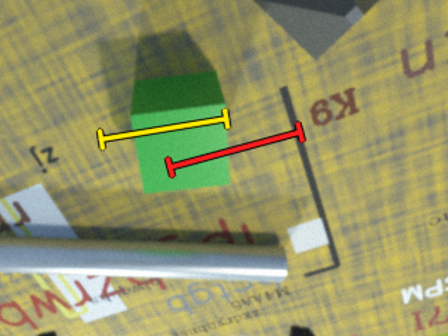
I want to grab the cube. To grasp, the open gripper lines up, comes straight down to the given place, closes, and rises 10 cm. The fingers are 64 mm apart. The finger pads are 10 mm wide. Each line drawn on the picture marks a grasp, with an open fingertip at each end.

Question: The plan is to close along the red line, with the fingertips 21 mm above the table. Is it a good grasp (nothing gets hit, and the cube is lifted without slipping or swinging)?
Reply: No.
